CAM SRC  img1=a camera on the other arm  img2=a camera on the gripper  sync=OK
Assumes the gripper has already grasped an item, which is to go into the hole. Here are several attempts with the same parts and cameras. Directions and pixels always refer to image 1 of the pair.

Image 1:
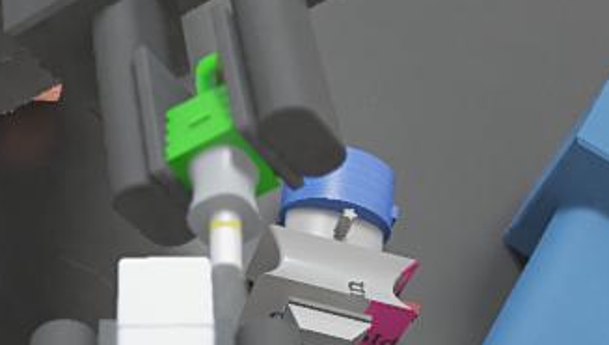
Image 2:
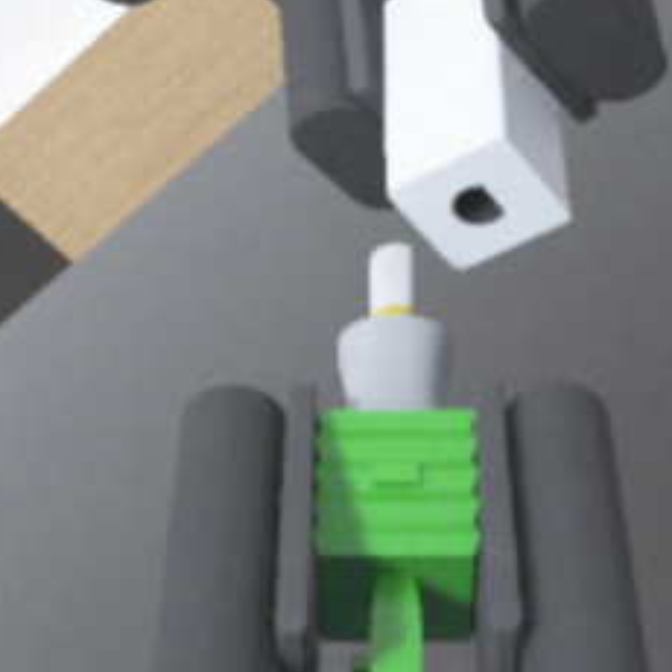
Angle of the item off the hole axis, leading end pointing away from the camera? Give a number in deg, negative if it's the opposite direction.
-2

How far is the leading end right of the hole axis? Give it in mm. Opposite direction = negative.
7.6

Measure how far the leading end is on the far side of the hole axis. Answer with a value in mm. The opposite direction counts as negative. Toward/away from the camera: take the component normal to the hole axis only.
-0.2

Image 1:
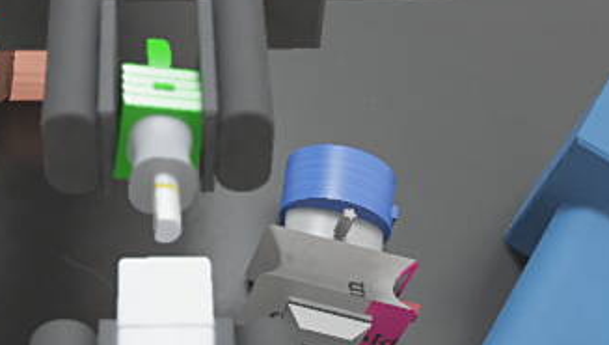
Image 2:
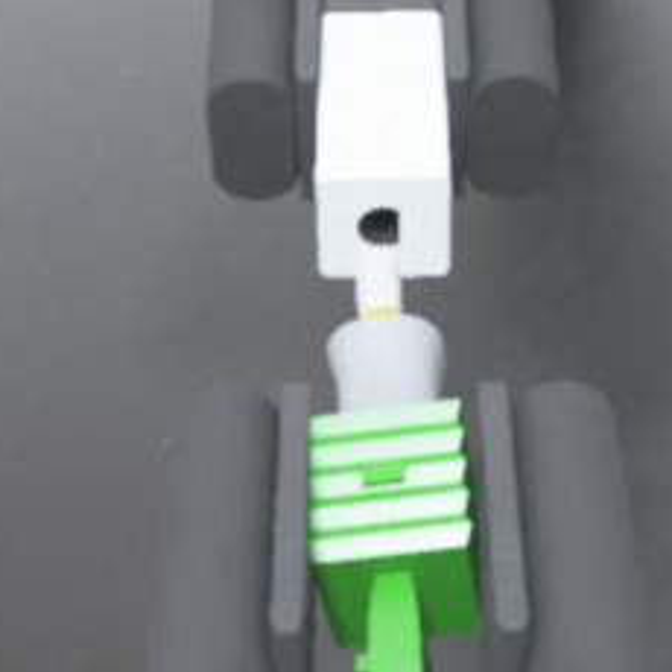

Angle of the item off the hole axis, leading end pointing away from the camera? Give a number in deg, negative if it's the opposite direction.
-6

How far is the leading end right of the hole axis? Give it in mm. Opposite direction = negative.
0.2

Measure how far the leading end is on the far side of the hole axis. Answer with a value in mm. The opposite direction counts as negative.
-2.9

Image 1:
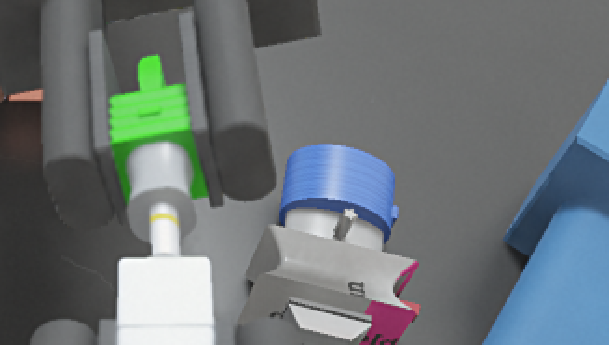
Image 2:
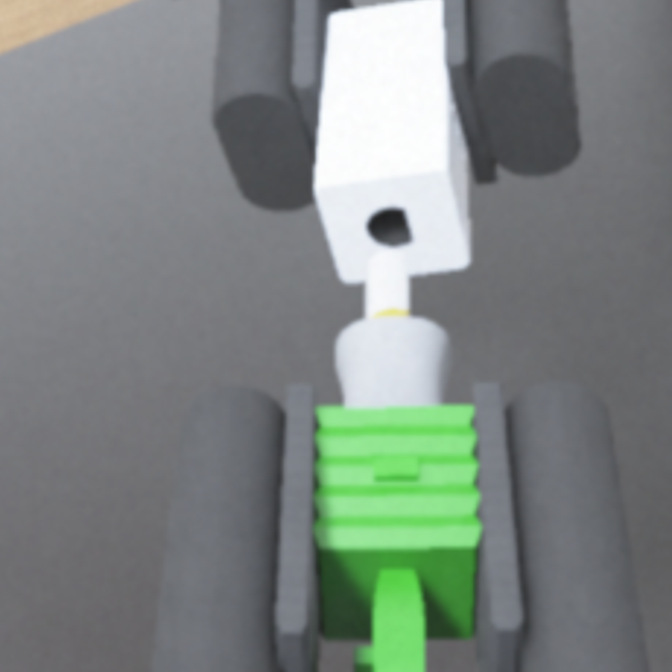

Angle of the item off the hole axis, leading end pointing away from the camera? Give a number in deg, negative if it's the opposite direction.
-4

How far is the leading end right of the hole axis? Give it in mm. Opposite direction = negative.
0.0

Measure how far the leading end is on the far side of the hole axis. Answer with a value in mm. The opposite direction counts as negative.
0.0
